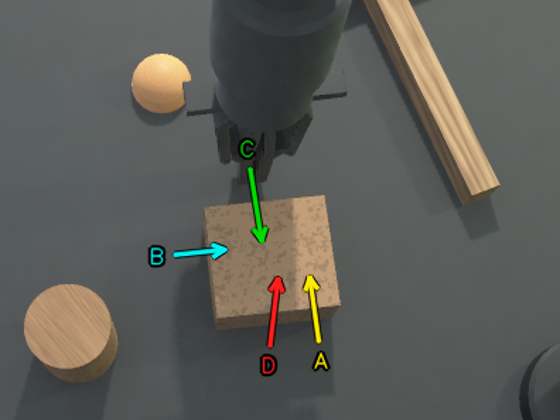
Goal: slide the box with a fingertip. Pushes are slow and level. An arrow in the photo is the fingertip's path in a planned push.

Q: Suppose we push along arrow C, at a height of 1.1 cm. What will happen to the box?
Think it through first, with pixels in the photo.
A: The push goes from (250, 169) to (261, 240).
In the photo, it goes mostly down.
The center of mass is at (269, 263). Projected to the push's height, it's at (268, 267).
The push's line passes through the center of mass.
Pushing down, through the center of mass, slides it with almost no turn.
Answer: It slides along with almost no turn.
